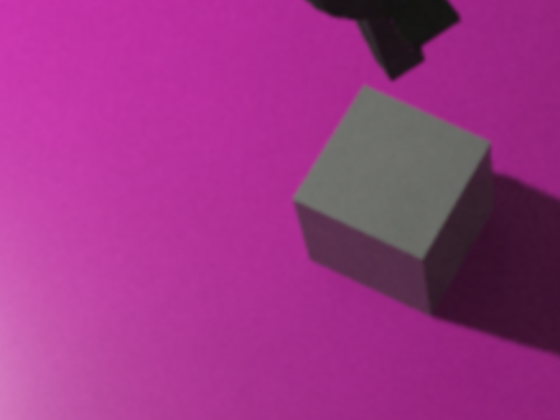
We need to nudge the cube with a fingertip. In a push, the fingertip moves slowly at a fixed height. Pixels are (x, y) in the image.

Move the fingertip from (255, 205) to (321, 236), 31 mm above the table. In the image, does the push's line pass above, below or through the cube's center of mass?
Below it

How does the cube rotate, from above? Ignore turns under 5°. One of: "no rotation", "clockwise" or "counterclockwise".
counterclockwise
